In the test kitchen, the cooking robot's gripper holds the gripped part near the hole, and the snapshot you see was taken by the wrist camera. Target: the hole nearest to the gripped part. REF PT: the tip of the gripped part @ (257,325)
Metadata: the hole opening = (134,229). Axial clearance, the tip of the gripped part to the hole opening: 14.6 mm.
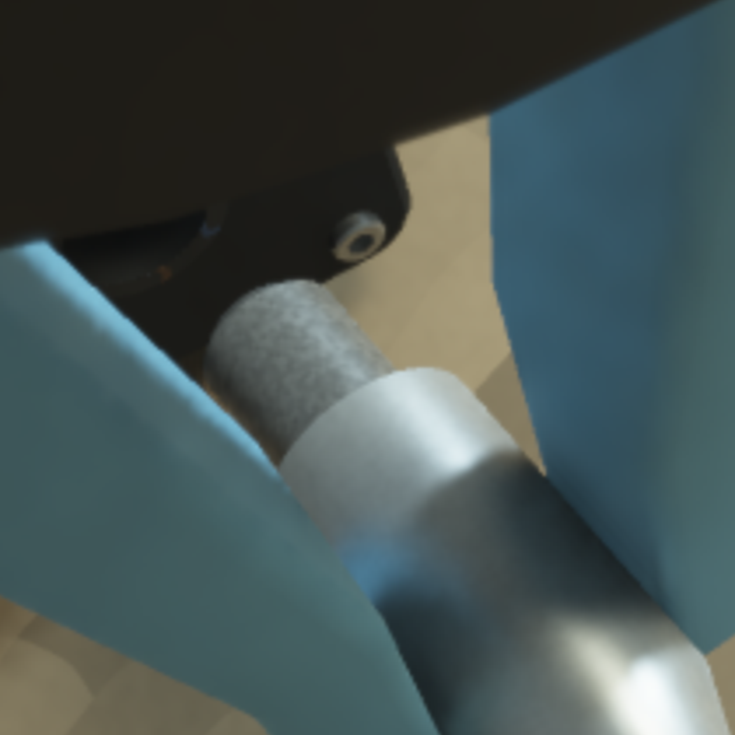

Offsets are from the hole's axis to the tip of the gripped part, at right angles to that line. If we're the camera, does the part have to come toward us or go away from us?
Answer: away from us
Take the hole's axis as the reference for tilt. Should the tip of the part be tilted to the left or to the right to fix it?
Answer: The tip should be tilted to the right.
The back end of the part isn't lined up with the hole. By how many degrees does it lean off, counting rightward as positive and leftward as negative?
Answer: +6.8°
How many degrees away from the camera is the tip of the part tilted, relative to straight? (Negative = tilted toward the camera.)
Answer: 2.8°
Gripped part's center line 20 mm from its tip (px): (421,519)
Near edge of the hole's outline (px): (109,189)
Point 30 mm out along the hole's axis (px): (328,545)
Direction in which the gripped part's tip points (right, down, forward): [-0.63, -0.68, 0.38]
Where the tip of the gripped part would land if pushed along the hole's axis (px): (163,175)
